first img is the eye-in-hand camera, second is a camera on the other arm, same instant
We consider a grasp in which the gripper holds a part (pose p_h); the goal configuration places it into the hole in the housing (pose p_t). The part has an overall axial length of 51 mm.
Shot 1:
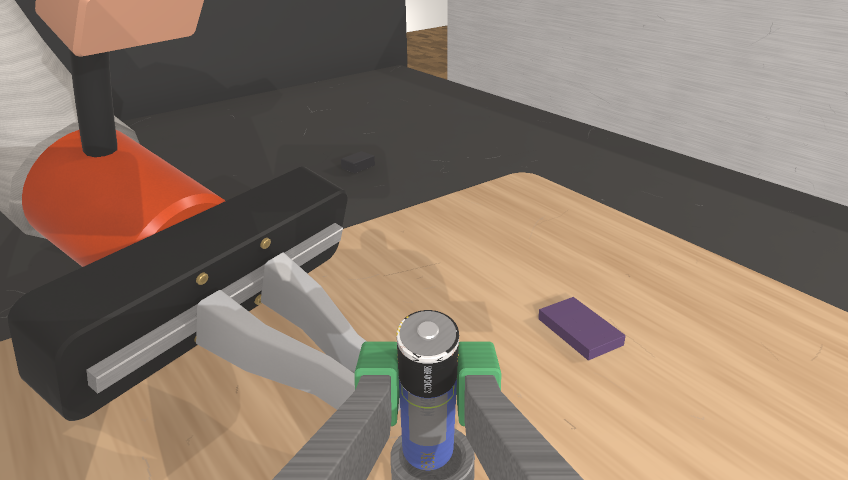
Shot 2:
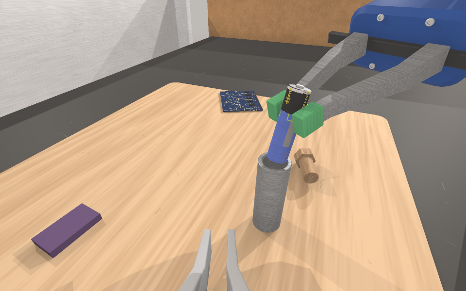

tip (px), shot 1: [427, 446]
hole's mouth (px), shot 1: [432, 453]
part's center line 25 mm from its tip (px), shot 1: [427, 395]
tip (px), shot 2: [276, 158]
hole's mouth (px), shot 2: [274, 160]
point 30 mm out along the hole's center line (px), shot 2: [280, 123]
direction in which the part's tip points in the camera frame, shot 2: [-0.21, 0.88, 0.43]
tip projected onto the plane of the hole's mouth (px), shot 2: [276, 161]
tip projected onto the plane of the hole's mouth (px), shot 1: [428, 454]
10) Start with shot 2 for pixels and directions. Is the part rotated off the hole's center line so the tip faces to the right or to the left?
left
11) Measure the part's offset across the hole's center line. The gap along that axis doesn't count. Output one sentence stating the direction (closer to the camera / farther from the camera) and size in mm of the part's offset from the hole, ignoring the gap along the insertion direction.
The part is 1 mm closer to the camera.
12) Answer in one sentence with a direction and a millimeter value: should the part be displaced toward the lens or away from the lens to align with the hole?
It should be displaced 1 mm away from the lens.
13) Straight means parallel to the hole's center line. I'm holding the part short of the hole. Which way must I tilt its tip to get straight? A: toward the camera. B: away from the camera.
B
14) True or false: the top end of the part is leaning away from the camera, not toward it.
True
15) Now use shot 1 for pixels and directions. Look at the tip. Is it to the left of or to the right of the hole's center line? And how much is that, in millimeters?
1 mm left
